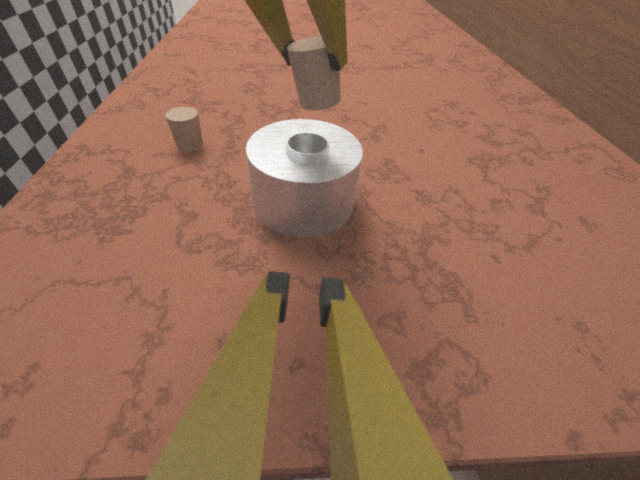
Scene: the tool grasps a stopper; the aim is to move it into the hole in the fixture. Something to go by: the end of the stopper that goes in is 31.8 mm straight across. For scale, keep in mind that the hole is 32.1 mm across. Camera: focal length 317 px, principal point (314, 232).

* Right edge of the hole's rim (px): (327, 143)
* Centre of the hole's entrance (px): (307, 142)
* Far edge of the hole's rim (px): (308, 132)
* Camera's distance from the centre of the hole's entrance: 26.6 cm
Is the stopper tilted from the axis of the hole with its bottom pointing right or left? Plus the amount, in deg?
11° right
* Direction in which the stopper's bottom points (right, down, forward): [0.15, 0.72, 0.68]
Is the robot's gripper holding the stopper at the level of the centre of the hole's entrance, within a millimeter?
No
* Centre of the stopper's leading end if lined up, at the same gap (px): (309, 101)
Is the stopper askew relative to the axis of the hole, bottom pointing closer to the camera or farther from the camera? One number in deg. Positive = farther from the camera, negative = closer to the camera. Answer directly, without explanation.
-3
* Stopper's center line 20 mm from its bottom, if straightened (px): (322, 73)
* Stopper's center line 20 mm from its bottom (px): (316, 72)
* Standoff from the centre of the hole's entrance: 33.9 mm
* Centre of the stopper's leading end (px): (320, 101)
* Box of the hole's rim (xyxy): [287, 132, 327, 153]
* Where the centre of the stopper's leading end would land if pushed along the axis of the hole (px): (317, 143)
